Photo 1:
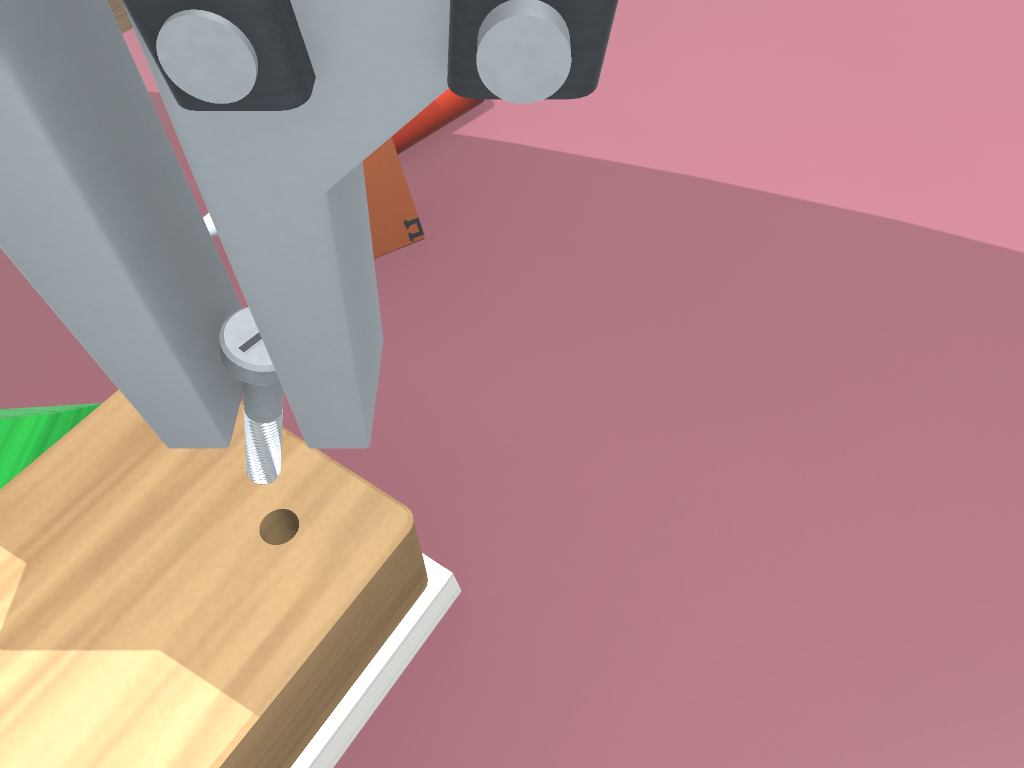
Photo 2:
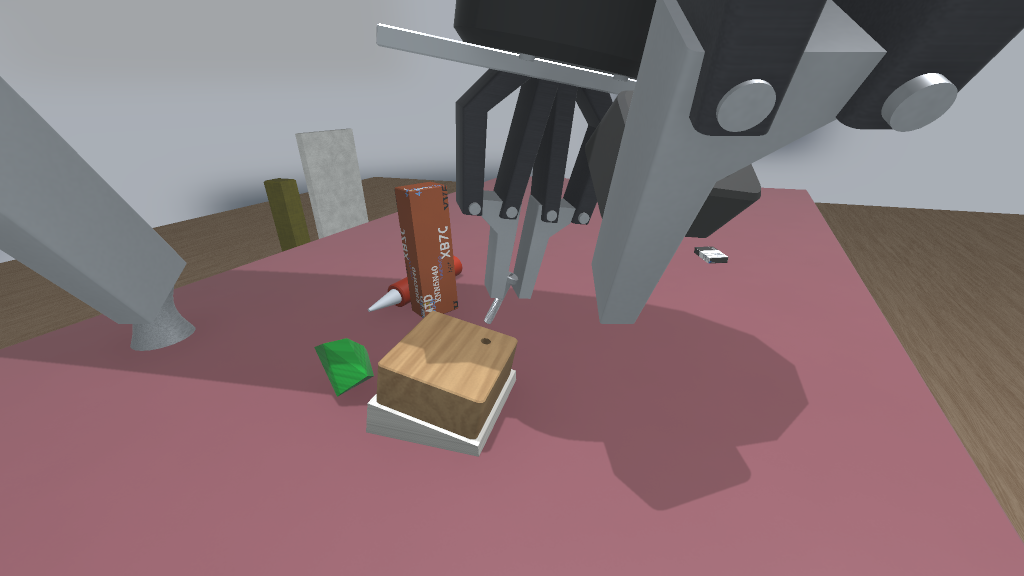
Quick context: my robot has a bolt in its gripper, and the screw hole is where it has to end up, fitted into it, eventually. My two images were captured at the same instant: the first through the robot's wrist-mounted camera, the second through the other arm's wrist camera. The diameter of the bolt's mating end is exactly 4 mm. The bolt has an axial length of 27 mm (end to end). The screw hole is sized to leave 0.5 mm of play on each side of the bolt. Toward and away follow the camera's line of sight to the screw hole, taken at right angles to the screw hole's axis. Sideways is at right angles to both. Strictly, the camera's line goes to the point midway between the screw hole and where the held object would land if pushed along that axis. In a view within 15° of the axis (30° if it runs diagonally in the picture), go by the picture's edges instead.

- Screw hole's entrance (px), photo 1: [279, 526]
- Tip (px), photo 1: [263, 470]
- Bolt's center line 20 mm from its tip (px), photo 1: [263, 377]
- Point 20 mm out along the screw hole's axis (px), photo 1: [231, 445]
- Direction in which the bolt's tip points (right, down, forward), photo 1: [-0.26, 0.55, 0.79]
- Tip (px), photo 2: [487, 321]
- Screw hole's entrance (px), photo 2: [485, 341]
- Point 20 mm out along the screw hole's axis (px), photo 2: [492, 306]
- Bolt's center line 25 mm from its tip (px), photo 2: [509, 278]
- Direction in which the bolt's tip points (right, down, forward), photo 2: [-0.43, 0.83, 0.37]
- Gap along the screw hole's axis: 9.5 mm
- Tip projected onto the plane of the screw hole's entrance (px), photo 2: [484, 337]
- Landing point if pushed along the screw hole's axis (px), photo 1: [283, 506]
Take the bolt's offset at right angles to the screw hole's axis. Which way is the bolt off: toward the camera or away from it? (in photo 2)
Away from the camera, 2.7 mm.
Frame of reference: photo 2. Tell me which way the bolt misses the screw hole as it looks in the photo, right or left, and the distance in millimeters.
Left, 0.9 millimeters
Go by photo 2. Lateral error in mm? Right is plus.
-0.9 mm
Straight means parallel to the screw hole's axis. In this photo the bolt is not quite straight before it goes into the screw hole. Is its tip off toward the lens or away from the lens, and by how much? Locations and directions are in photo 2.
Toward the lens, 4°
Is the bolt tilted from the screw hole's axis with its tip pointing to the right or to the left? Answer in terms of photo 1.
Left
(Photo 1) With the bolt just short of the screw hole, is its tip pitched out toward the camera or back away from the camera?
Back away from the camera
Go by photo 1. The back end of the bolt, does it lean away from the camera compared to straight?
No
